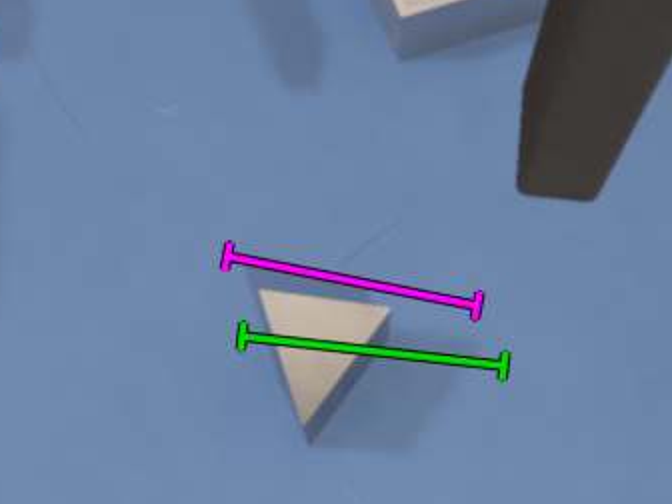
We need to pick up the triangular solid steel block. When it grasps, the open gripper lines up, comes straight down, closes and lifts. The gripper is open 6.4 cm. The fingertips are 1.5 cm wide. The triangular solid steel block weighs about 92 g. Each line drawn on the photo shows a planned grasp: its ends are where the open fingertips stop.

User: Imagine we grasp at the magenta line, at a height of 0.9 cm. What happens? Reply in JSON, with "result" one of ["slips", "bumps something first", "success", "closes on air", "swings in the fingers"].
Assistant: {"result": "closes on air"}
